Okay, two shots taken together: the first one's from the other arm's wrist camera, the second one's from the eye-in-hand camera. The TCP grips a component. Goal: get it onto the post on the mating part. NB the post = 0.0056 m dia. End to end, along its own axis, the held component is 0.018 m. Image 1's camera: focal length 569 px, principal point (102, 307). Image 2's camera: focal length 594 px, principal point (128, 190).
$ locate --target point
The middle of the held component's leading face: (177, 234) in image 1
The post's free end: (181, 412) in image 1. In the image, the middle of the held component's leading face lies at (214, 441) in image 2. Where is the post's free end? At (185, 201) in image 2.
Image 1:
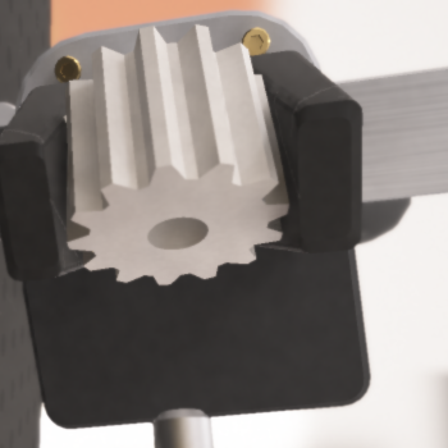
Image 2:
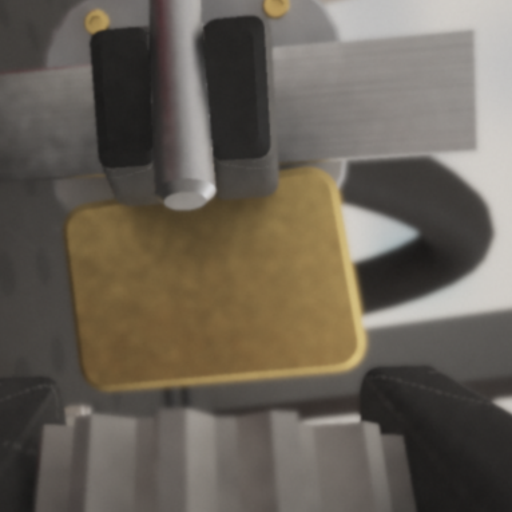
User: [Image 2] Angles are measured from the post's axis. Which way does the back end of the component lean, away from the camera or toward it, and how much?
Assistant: Toward the camera, 4 degrees.
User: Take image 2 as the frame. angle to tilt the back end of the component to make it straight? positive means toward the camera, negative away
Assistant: -4°
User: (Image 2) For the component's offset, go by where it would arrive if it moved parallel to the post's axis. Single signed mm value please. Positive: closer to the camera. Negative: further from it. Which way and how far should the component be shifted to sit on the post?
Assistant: -3.1
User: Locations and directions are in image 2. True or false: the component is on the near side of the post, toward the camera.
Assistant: True
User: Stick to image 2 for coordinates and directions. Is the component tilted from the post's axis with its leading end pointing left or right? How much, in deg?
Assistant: 2° right
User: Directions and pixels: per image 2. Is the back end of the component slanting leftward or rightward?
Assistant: It slants leftward.
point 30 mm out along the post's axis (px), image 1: (158, 143)
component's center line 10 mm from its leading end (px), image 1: (168, 161)
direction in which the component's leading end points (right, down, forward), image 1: [0.06, 0.91, -0.42]
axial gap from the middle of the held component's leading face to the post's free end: 20.0 mm
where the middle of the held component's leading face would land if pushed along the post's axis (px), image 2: (197, 185)
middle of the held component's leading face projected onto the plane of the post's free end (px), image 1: (194, 417)
